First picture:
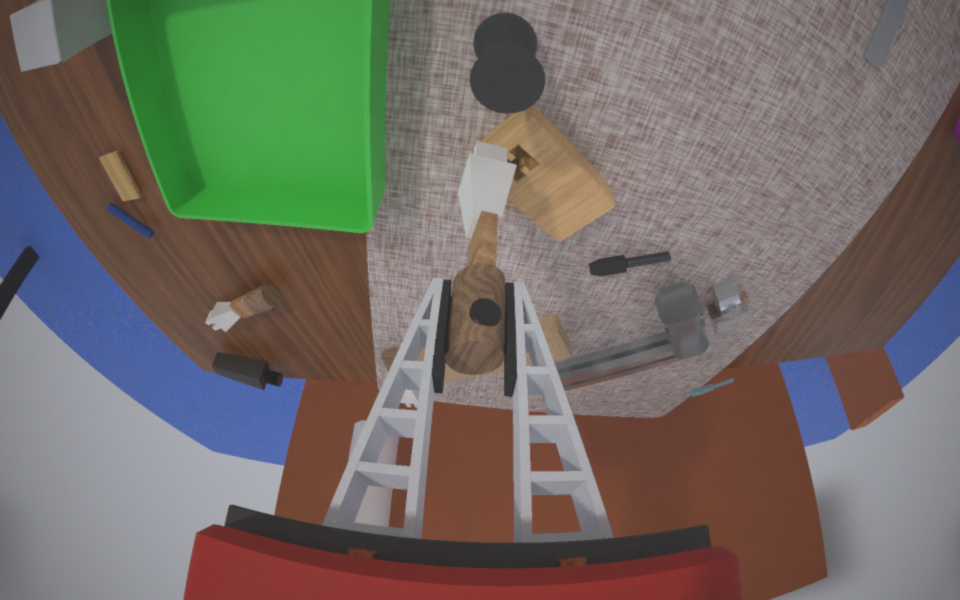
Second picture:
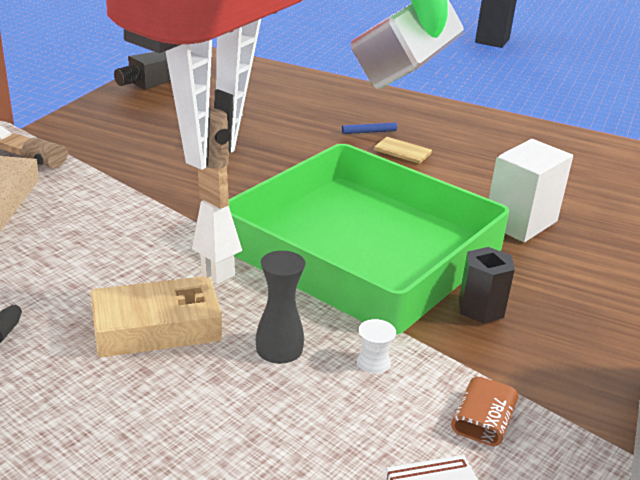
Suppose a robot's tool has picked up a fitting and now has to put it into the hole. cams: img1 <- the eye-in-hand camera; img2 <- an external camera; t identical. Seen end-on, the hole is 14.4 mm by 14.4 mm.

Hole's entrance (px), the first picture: (517, 164)
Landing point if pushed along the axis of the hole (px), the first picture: (488, 145)
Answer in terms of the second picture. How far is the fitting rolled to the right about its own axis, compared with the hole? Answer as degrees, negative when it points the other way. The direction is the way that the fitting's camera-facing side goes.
29
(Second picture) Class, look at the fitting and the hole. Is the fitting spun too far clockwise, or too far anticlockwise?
anticlockwise
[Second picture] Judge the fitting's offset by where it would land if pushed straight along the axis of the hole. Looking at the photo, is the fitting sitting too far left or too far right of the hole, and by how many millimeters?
Too far right, 15.8 mm
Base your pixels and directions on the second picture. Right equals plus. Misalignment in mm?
15.8 mm
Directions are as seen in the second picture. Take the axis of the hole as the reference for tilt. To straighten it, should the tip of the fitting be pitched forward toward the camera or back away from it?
The tip should be pitched back away from the camera.
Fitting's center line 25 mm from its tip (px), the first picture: (485, 191)
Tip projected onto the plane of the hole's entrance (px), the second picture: (218, 289)
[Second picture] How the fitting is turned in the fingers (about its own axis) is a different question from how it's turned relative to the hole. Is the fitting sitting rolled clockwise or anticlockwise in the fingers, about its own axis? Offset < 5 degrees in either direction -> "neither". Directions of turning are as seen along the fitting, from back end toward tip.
Clockwise
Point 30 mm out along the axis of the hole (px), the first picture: (520, 203)
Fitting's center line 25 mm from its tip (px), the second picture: (216, 236)
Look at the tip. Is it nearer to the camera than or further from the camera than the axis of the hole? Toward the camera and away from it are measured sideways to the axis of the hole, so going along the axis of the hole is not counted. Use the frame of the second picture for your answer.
Further
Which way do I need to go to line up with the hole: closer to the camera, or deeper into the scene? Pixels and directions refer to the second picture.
Closer to the camera.
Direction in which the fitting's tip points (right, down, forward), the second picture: [-0.01, 0.86, 0.50]
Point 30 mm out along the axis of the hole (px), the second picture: (188, 249)
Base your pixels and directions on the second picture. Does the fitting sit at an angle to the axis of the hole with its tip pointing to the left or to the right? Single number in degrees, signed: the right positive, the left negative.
2
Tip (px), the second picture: (218, 275)
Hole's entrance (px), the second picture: (190, 295)
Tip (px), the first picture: (487, 155)
